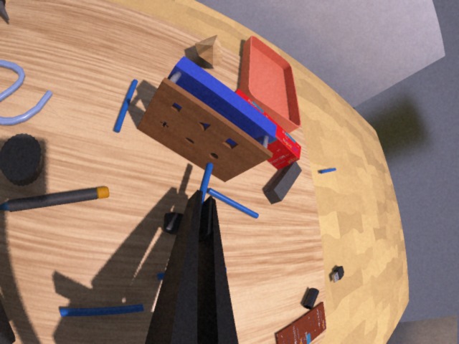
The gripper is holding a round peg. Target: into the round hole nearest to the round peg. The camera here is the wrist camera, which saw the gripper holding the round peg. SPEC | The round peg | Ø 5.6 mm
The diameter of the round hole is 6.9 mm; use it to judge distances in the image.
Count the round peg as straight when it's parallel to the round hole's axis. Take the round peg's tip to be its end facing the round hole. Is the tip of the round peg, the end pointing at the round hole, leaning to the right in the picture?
No
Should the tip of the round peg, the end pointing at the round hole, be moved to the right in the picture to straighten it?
Yes
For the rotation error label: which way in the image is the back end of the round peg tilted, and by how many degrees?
Right, 4°
